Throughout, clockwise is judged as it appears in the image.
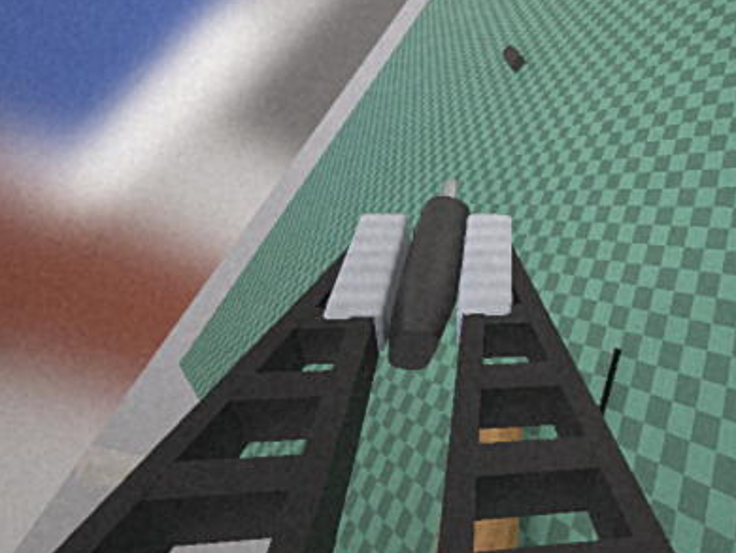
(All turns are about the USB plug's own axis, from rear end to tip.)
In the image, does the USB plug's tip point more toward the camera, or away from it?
Away
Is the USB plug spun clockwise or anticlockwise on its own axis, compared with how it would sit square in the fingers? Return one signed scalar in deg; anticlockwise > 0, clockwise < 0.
-18
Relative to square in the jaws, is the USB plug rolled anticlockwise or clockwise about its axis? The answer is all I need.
Clockwise
